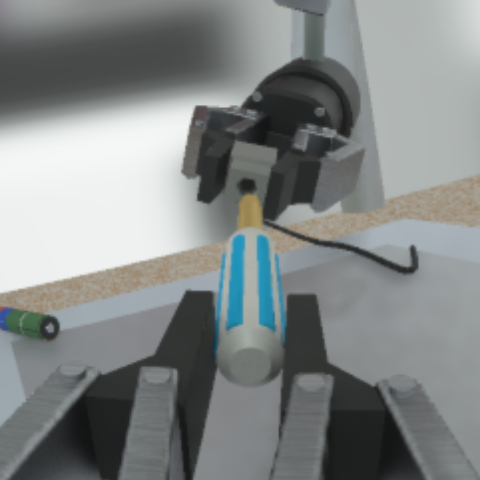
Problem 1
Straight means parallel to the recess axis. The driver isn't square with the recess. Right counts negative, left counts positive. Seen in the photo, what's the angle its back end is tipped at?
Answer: -3°
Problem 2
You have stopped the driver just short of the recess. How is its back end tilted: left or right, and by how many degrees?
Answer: Right, 3°
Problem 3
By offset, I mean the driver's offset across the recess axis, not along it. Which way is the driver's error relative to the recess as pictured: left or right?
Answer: Right
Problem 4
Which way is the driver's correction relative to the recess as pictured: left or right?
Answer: Left
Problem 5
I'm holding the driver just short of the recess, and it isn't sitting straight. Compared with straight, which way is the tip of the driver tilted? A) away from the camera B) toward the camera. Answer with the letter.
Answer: A
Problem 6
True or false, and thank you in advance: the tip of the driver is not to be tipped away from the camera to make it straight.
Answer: True
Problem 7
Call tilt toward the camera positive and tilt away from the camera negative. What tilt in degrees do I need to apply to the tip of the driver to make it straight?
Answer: +4°
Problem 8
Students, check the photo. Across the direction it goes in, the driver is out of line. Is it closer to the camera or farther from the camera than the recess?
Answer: Closer
